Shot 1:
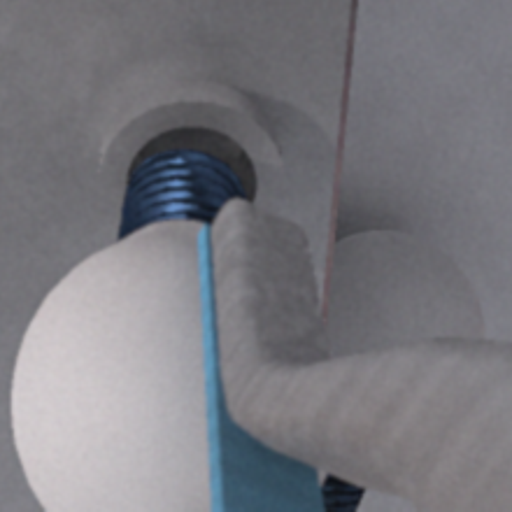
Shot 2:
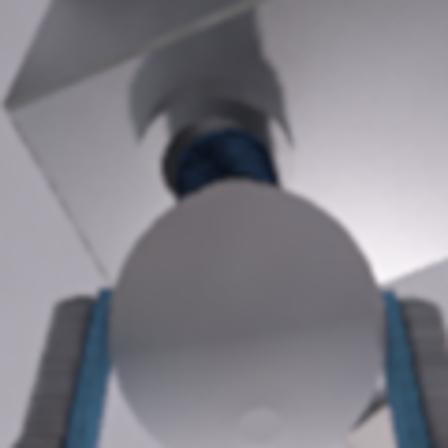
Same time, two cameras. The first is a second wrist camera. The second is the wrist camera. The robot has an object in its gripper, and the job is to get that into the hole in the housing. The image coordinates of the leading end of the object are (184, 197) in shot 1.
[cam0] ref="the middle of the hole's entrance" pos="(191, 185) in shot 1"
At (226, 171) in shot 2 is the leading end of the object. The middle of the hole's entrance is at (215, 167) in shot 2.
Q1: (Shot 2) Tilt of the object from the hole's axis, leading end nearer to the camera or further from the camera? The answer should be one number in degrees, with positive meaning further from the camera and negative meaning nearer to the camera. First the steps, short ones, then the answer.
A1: If it were straight, the object would be seen about 30° from end-on
It's seen about 31° from end-on
Its rear end leans 31 - 30 = 1° further from the camera, so its leading end points nearer to the camera
So: -1

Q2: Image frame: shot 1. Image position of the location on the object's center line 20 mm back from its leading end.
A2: (177, 338)

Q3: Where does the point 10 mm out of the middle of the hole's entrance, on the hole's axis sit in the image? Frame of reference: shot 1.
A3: (194, 241)

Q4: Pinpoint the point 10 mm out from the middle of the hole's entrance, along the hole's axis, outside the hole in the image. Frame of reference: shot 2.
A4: (212, 216)

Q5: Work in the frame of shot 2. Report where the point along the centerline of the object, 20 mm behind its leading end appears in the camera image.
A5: (240, 278)

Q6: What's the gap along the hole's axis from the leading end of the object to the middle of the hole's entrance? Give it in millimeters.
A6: 0.6 mm

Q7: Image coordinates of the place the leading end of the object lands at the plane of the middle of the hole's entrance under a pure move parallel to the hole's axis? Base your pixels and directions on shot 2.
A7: (226, 168)

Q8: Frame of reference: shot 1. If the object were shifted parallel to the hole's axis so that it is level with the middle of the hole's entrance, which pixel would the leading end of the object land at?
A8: (184, 194)

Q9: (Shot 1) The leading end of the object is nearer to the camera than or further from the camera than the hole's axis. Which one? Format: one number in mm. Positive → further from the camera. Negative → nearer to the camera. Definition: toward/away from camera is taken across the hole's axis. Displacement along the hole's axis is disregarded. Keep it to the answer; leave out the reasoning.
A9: 1.0

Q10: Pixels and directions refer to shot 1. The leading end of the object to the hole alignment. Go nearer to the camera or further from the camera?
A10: nearer

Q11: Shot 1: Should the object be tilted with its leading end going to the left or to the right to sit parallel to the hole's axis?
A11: left

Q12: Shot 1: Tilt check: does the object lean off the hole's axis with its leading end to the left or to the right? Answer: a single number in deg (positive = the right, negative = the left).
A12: 3
